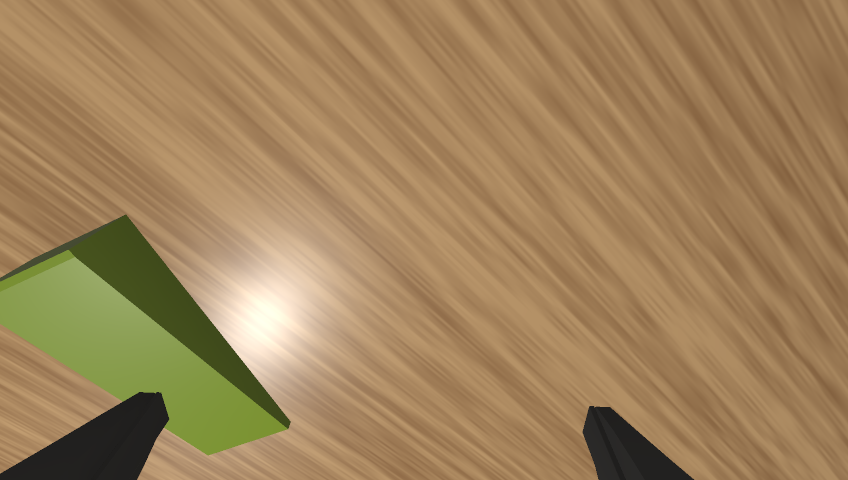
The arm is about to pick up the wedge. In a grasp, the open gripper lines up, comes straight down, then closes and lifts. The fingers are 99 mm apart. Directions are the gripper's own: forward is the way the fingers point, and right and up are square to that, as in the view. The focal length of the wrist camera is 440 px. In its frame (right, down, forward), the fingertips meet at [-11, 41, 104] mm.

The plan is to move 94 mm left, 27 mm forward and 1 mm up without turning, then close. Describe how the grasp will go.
It's held firmly, and lifts cleanly.

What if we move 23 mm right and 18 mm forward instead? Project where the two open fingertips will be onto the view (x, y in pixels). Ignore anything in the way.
[286, 357] and [649, 369]

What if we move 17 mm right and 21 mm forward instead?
[267, 349] and [622, 360]
